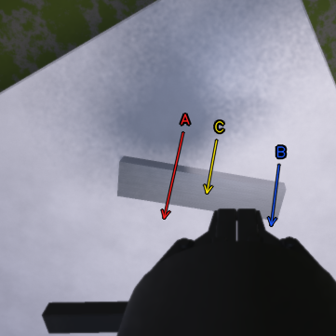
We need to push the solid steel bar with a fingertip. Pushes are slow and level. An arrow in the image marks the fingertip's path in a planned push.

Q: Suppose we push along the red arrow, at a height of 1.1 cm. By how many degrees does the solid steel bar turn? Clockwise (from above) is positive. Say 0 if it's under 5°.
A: -41
